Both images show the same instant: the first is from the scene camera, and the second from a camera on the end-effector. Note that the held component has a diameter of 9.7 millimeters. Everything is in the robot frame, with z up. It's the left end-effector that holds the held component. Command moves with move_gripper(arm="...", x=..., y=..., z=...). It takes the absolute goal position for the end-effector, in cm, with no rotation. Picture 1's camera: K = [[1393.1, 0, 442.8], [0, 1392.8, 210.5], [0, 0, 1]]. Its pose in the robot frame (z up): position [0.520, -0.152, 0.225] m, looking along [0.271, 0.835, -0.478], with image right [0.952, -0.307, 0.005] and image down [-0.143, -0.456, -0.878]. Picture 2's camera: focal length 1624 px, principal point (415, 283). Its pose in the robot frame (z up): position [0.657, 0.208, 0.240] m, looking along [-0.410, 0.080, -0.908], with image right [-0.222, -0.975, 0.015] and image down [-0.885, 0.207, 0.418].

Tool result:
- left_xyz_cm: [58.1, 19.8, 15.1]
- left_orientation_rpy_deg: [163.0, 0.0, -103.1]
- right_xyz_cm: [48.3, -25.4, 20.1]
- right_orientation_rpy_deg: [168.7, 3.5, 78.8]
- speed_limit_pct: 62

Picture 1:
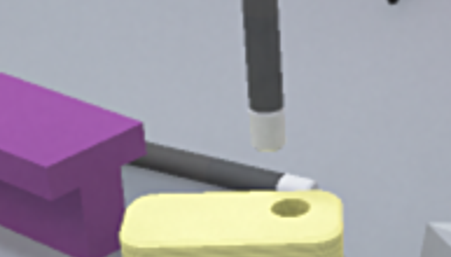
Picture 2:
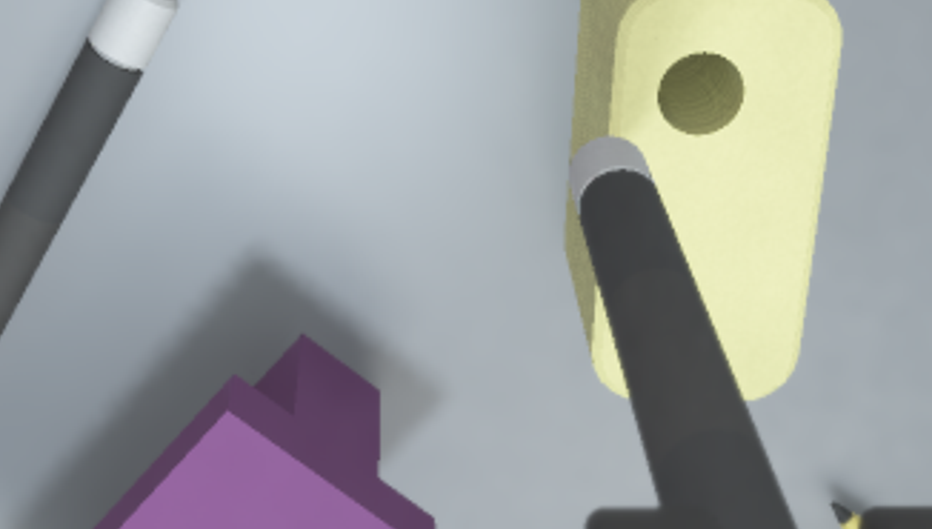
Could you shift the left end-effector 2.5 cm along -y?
move_gripper(arm="left", x=58.1, y=17.3, z=15.1)
